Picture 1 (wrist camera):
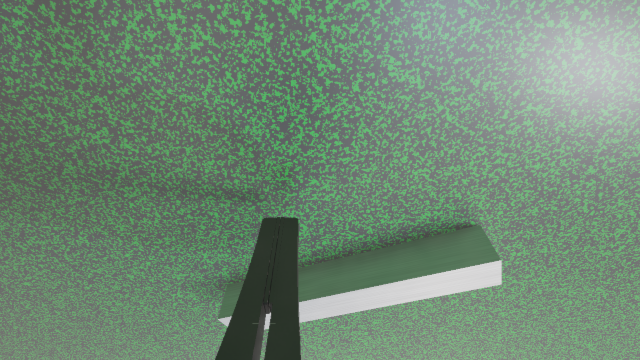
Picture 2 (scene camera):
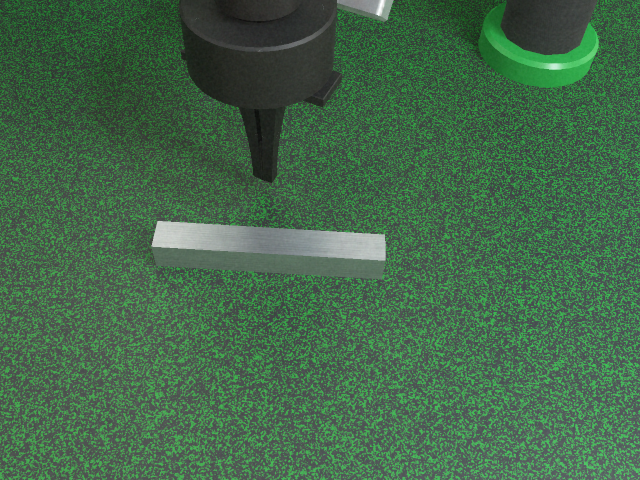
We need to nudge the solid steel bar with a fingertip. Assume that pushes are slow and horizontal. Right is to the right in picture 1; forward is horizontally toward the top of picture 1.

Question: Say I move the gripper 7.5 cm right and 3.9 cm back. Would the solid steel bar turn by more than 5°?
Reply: Yes.
